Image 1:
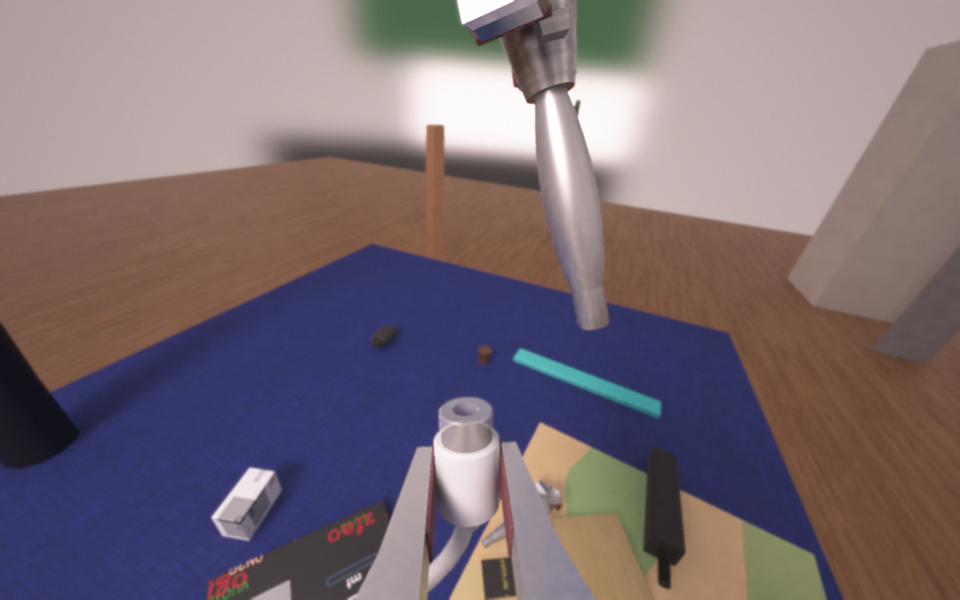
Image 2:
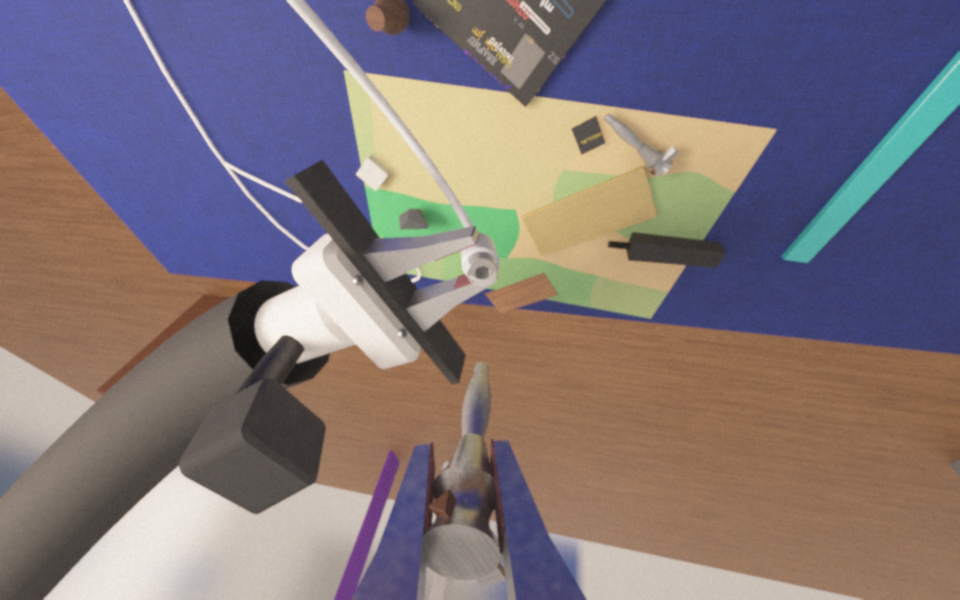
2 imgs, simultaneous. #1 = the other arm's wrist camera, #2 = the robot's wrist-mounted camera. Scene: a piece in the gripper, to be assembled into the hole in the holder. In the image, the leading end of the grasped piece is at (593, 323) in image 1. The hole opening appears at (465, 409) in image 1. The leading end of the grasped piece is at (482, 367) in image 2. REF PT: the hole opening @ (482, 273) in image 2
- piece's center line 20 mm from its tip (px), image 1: (573, 216)
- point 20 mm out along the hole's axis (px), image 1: (463, 328)
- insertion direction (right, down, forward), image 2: [-0.08, -0.52, 0.85]
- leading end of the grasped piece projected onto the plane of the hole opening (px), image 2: (477, 330)
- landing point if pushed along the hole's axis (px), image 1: (588, 441)
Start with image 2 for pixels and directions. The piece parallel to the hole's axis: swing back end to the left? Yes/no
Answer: no
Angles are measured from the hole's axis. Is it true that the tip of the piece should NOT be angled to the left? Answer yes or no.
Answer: no
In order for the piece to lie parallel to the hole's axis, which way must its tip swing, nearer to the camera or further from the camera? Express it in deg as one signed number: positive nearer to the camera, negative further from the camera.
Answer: 12
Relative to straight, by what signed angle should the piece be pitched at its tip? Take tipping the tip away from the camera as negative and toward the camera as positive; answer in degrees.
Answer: +12°
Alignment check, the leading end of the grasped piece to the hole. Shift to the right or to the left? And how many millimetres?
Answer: right, 5.6 mm
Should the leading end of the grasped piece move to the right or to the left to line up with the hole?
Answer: right
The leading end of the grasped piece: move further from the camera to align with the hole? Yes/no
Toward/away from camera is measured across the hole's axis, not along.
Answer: no
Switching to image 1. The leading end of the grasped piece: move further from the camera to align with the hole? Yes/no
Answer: yes
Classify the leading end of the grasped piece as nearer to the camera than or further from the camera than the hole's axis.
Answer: nearer
